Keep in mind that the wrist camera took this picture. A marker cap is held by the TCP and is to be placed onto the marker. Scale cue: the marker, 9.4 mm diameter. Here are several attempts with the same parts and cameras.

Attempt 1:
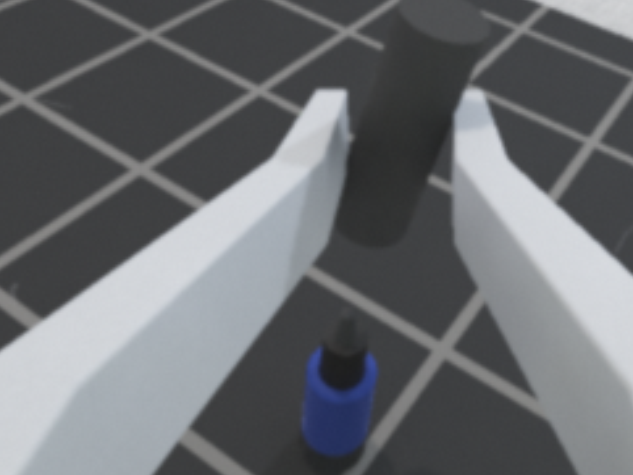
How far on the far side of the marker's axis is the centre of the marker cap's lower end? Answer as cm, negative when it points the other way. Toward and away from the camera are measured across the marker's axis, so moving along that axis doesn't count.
0.53

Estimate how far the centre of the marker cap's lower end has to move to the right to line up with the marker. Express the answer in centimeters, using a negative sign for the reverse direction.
-0.14

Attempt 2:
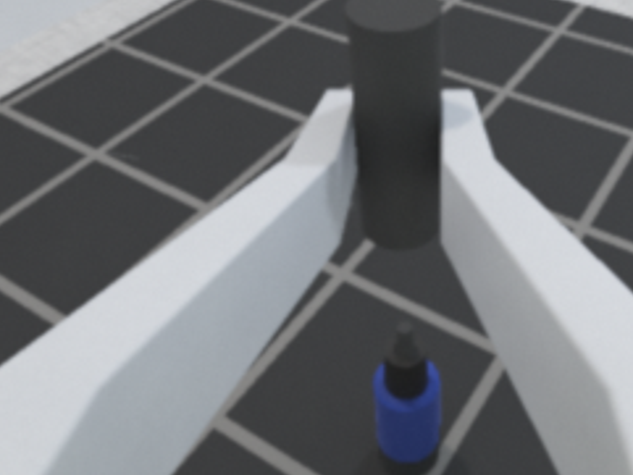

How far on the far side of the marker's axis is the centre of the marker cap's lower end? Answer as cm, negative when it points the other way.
0.00

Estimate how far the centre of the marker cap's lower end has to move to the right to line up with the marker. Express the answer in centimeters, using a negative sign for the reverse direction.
0.00

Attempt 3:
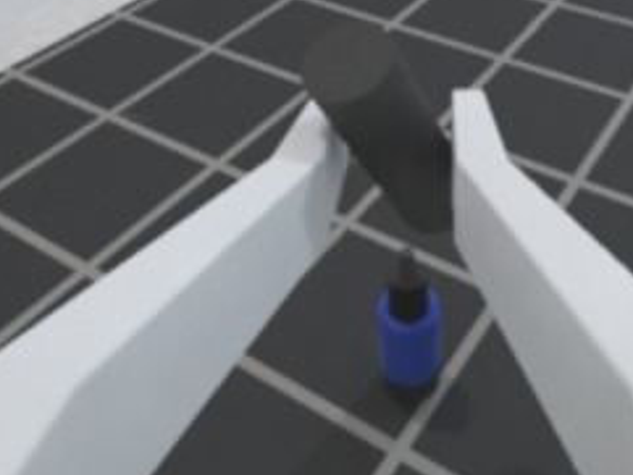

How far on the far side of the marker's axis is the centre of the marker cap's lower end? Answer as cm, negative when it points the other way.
-0.95

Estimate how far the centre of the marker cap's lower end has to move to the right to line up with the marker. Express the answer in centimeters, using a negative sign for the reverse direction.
-0.58
